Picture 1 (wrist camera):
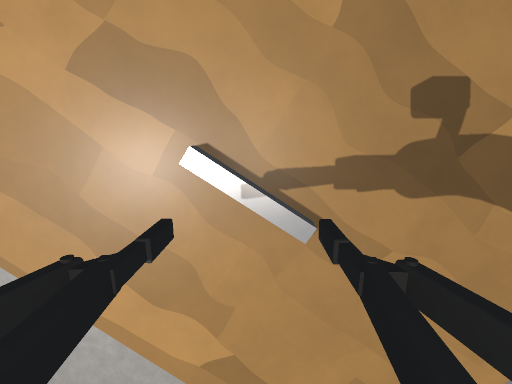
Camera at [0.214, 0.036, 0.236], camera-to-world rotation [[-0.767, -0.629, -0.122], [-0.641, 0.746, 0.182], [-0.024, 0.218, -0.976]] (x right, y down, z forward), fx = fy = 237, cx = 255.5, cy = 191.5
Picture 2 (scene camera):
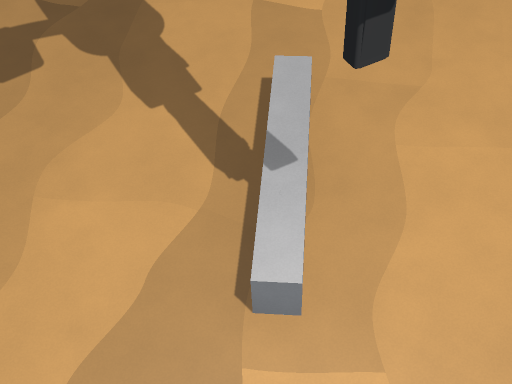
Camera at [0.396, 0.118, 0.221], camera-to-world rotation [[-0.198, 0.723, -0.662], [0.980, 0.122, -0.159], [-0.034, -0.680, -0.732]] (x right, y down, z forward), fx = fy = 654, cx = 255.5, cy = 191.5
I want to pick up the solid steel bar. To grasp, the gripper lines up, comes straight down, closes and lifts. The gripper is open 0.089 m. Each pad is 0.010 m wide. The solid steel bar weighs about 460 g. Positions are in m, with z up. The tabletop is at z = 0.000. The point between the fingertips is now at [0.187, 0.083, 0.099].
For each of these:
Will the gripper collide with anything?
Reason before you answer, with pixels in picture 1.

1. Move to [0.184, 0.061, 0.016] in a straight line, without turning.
Path of the gripper's tip: [245, 228] to [268, 181]
Height above the table: 0.099 m to 0.016 m
After 0.081 m, a finger hits the solid steel bar at [219, 189].
Answer: Yes.
